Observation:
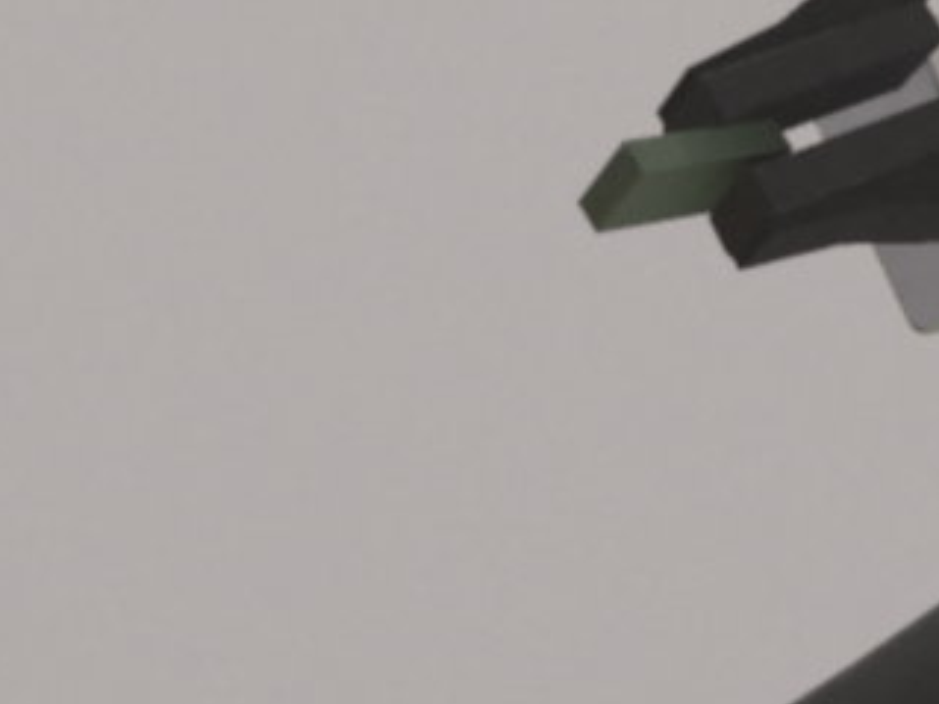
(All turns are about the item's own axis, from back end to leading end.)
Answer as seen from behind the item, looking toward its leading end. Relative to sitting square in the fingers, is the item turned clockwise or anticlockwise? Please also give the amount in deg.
10° clockwise
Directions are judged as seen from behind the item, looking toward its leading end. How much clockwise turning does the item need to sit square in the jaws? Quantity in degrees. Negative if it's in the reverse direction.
-10
